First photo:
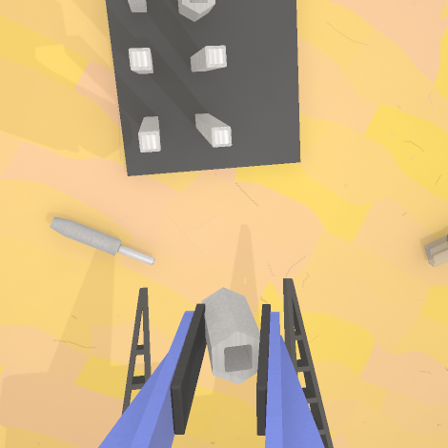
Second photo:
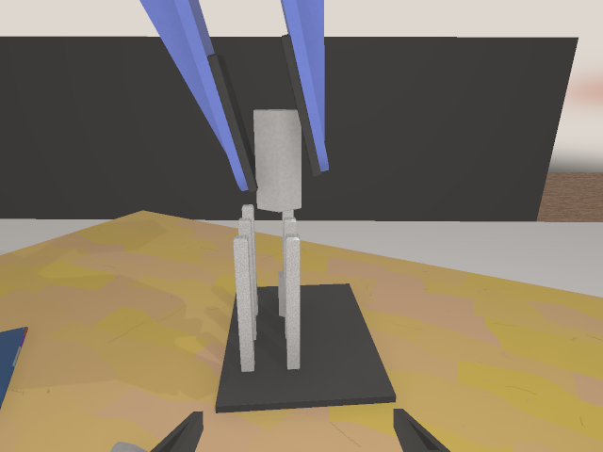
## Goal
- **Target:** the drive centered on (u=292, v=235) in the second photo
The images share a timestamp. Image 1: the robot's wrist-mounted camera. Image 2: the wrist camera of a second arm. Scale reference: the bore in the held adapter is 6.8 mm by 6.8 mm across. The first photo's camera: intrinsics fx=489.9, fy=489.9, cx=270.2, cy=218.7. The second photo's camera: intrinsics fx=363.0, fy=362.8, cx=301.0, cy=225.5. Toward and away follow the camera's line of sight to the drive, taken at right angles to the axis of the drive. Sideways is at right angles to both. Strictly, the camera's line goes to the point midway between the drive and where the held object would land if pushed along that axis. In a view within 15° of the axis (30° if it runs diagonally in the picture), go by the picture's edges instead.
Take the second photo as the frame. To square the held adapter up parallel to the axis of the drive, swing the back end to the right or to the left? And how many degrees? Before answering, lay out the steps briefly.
Leading end at [279, 205]
20 mm back along its center line: [278, 136]
If it were straight, that would be at [278, 136]
The difference has a component of 0.0 px to the left
At about 3.6 px/mm, that's 0.0 / 3.6 = 0.0 mm
Its back end leans asin(0.0 / 20) = 0° that way
Answer: 0°
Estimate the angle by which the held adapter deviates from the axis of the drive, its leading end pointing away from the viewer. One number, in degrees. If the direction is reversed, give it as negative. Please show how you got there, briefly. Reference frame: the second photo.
If it were straight, the held adapter would be seen about 74° from end-on
It's seen about 74° from end-on
Its back end leans 74 - 74 = 0°
Answer: 0
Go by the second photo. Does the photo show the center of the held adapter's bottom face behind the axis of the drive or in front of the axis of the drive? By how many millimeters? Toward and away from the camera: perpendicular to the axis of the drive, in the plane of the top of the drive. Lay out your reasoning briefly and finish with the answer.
Leading end at [279, 205], drive at [292, 235]
Gap along the axis ≈ 27.6 mm
Pushed straight on, it lands at [281, 287]
Its miss has a component of 50.8 px toward the viewer
Scale that way ≈ 1.08 px/mm
Offset = 50.8 / 1.08 = 47.0 mm
Answer: 47.0 mm in front
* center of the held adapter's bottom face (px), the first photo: [223, 309]
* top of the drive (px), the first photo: [222, 137]
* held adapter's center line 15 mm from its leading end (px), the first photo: [231, 334]
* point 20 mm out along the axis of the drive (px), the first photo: [230, 144]
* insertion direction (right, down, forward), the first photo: [-0.22, -0.26, 0.94]
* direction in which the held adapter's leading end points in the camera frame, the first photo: [-0.22, -0.26, 0.94]
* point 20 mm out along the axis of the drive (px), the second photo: [292, 191]
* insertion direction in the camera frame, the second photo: [0.00, 0.94, 0.33]
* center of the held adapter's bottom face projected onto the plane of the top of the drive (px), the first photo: [213, 274]
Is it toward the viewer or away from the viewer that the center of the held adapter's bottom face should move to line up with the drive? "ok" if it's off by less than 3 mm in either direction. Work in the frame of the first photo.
toward
